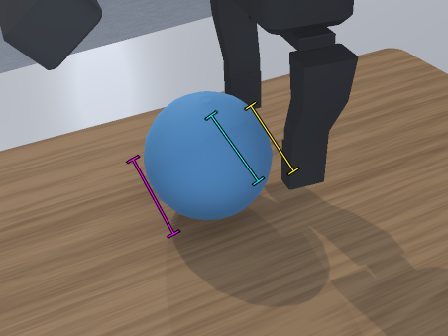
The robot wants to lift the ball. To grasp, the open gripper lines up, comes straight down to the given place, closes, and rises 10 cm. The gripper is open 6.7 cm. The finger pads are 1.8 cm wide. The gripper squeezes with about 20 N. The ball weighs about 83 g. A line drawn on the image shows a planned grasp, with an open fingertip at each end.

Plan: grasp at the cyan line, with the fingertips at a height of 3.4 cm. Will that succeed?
Yes
